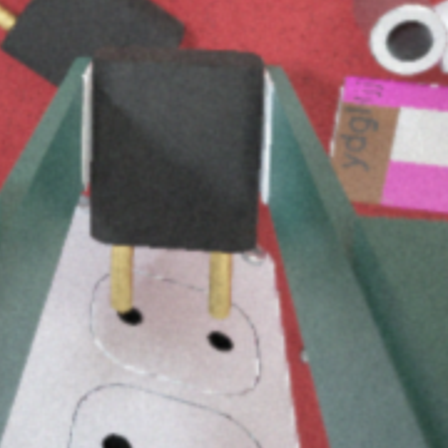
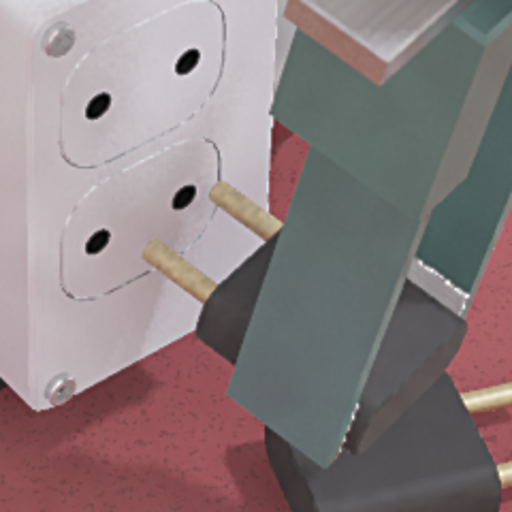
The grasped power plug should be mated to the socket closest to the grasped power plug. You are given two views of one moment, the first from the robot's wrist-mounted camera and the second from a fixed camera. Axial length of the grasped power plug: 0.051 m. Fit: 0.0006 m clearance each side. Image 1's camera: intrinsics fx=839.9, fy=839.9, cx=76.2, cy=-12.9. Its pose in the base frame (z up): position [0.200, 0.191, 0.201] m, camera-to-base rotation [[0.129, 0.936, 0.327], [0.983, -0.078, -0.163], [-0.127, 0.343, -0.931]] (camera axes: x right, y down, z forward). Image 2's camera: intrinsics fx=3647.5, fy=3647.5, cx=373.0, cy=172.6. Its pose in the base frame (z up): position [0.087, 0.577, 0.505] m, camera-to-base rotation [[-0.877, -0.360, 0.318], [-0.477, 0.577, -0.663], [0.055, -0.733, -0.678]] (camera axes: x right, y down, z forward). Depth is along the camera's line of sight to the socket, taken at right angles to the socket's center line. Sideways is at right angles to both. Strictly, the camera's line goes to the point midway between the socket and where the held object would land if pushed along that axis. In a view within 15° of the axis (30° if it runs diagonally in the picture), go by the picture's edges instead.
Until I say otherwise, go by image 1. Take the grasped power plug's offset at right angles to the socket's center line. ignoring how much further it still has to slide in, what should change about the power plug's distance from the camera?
make it farther
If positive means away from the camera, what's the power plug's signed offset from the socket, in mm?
-4.9 mm
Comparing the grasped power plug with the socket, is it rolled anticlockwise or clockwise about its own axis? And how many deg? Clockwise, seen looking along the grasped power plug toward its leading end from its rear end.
1 degree clockwise
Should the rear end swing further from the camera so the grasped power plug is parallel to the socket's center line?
no
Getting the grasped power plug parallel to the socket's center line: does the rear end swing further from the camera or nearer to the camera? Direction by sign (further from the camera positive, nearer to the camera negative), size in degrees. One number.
-9
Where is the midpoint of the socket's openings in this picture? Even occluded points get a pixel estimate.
[175, 328]
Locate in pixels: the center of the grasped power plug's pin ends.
[169, 311]
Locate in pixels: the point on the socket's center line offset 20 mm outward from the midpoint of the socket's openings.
[204, 251]
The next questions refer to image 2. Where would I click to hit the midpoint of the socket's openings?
[141, 219]
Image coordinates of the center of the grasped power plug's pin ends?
[181, 217]
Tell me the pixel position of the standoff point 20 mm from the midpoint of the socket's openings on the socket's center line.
[211, 283]
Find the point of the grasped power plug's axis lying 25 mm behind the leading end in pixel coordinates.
[293, 301]
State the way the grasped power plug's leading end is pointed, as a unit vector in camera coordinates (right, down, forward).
[-0.78, -0.57, 0.24]
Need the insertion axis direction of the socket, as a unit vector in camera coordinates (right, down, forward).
[-0.64, -0.55, 0.54]
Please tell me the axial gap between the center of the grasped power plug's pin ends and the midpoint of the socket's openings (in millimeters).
7.4
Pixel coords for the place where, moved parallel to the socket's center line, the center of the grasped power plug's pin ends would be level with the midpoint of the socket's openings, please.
[155, 194]
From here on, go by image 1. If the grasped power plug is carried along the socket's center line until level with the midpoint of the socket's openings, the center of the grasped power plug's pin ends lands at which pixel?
[159, 339]
